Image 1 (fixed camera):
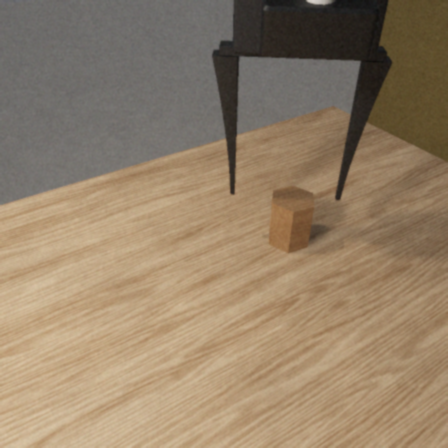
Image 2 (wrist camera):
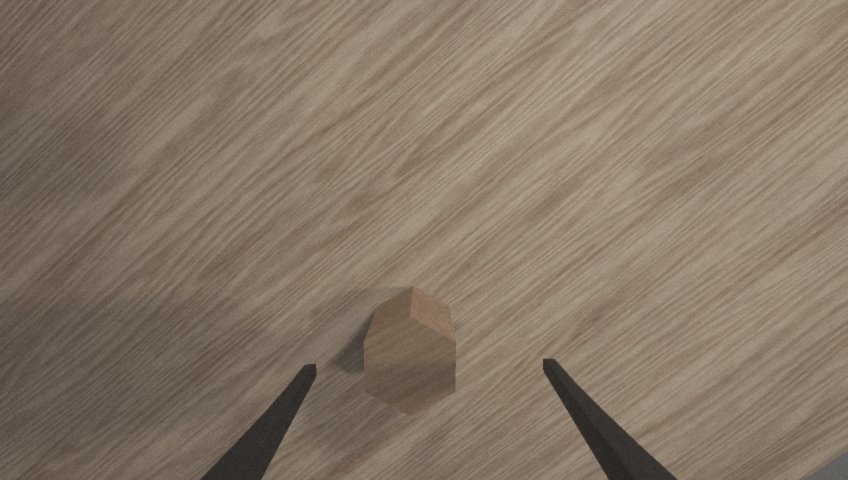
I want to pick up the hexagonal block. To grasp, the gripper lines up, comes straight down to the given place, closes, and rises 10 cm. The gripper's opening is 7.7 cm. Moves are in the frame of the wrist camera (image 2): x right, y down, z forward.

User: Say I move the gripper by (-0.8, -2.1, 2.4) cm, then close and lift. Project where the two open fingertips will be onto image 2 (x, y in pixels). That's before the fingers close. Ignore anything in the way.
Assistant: (313, 298) and (505, 293)

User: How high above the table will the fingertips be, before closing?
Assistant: 1.6 cm

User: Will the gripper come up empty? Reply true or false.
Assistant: true

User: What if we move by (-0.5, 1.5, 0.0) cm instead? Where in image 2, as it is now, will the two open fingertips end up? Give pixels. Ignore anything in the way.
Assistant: (303, 414) and (529, 408)

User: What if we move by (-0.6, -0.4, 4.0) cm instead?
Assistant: (327, 331) and (502, 327)

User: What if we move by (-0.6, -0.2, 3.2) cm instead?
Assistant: (322, 340) and (505, 335)

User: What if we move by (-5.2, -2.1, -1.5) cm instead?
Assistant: (130, 317) and (384, 310)

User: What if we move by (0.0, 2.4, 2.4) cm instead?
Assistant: (333, 409) and (524, 404)

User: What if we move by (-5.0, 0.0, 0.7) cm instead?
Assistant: (181, 363) and (396, 358)
